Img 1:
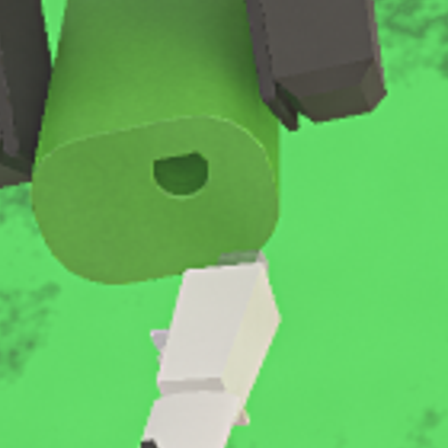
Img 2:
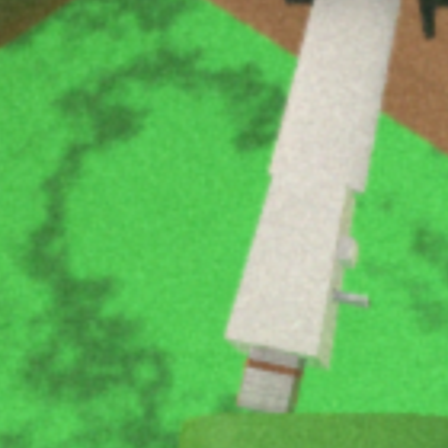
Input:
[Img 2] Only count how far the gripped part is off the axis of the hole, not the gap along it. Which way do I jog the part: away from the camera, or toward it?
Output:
toward
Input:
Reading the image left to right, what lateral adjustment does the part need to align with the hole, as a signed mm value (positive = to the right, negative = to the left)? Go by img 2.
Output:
+2.1 mm
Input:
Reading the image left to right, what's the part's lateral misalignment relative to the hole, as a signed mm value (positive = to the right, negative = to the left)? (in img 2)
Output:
-2.1 mm
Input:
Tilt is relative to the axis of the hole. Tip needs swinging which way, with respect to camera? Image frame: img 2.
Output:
Toward the camera.
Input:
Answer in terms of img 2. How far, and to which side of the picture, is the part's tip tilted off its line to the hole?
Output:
11° to the left
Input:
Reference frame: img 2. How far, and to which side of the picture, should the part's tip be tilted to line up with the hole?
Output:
11° to the right
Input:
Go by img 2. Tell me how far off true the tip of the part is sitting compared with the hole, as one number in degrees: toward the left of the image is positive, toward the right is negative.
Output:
11°
